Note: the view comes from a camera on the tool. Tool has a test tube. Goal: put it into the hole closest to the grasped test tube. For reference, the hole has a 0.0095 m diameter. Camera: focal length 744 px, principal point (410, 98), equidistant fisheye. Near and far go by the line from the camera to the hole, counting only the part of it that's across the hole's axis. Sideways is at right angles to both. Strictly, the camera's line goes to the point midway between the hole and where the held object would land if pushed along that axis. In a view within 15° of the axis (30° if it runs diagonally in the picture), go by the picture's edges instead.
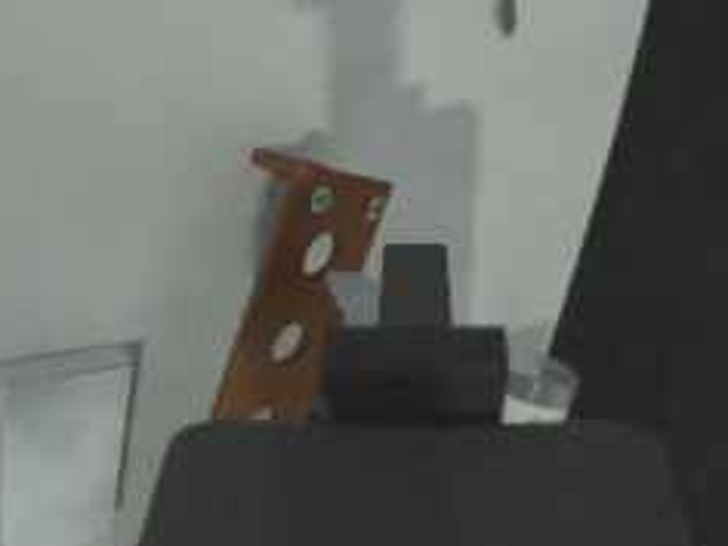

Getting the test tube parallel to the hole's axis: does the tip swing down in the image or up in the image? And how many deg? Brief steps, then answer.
Tip at (327, 274)
10 mm back along its center line: (363, 298)
If it were straight, that would be at (364, 295)
The difference has a component of 3.8 px down in the image
At about 5.18 px/mm, that's 3.8 / 5.18 = 0.7 mm
Its tail end leans asin(0.7 / 10) = 4° that way, so its tip points up in the image
Answer: Down, 4°
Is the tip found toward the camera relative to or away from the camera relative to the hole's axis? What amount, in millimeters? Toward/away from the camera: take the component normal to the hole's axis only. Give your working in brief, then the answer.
Tip at (327, 274), hole at (323, 256)
Gap along the axis ≈ 0.8 mm
Pushed straight in, it lands at (324, 272)
Its miss has a component of 8.7 px away from the camera
Scale that way ≈ 2.98 px/mm
Offset = 8.7 / 2.98 = 2.9 mm
Answer: Away, 2.9 mm
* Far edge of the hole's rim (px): (335, 263)
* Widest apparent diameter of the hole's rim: 48 px
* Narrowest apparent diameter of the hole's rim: 28 px
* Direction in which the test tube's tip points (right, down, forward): [-0.74, -0.35, 0.57]
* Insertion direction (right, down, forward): [-0.77, -0.27, 0.58]
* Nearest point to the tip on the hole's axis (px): (326, 257)
